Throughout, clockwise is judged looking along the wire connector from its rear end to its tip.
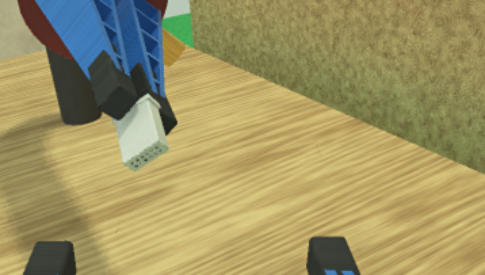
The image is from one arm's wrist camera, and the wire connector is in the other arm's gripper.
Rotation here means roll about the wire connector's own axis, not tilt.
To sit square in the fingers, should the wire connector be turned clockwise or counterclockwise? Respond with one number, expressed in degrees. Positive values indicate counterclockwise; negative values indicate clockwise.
-11
